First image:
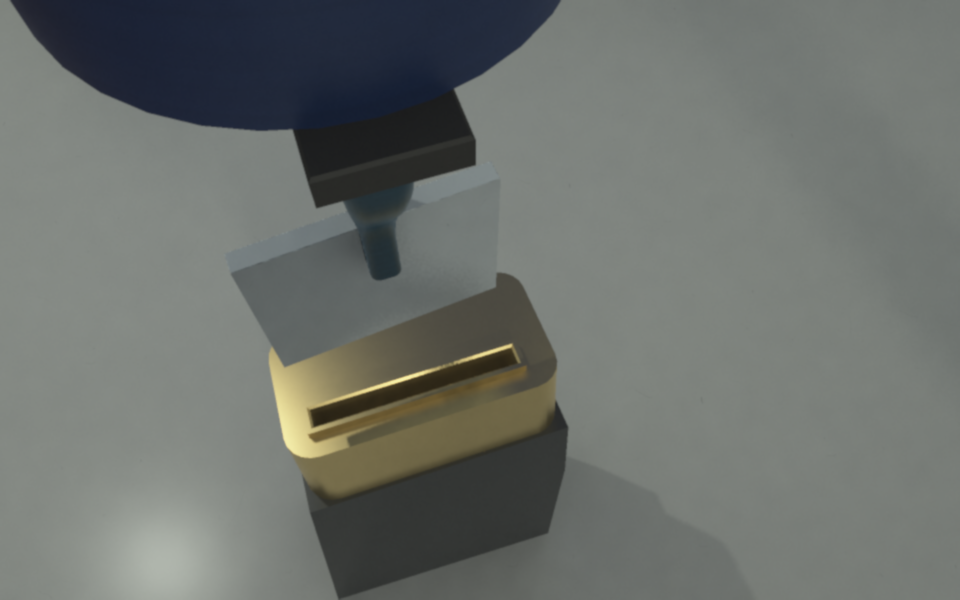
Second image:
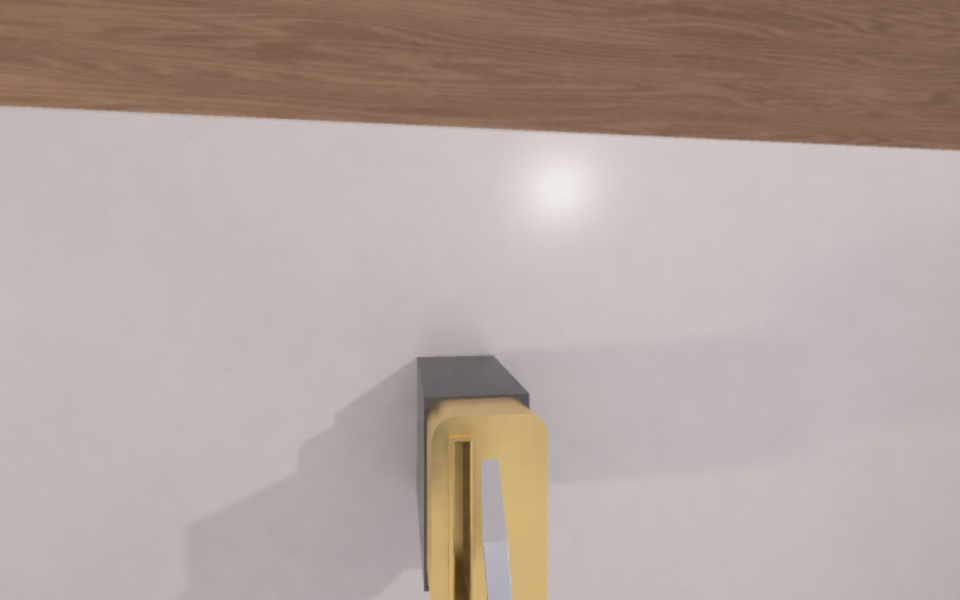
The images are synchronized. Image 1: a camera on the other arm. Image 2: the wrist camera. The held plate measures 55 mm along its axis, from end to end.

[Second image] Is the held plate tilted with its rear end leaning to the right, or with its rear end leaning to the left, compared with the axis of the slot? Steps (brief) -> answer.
Leading end at (497, 552)
20 mm back along its center line: (500, 588)
If it were straight, that would be at (511, 587)
The difference has a component of 10.8 px to the left
At about 3.24 px/mm, that's 10.8 / 3.24 = 3.3 mm
Its rear end leans asin(3.3 / 20) = 9° that way, so its leading end points to the right
=> Left

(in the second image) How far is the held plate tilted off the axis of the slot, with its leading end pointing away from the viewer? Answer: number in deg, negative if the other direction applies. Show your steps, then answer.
If it were straight, the held plate would be seen about 32° from end-on
It's seen about 29° from end-on
Its rear end leans 32 - 29 = 3° toward the viewer, so its leading end points away from the viewer
=> 3

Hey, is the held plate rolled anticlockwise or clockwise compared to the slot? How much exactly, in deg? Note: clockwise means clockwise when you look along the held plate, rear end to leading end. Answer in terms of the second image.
Anticlockwise, 5 deg

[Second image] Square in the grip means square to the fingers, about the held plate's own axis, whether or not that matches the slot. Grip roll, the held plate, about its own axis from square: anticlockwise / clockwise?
Anticlockwise
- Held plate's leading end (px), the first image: (389, 318)
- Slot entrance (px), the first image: (414, 384)
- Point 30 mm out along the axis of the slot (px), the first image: (402, 331)
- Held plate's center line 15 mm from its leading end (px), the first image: (384, 294)
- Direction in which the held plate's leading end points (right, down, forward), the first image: [0.00, 0.46, 0.89]
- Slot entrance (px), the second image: (462, 525)
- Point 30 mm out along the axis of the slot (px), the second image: (474, 568)
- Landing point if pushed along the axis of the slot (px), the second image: (484, 517)
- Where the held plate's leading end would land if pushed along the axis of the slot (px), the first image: (401, 364)
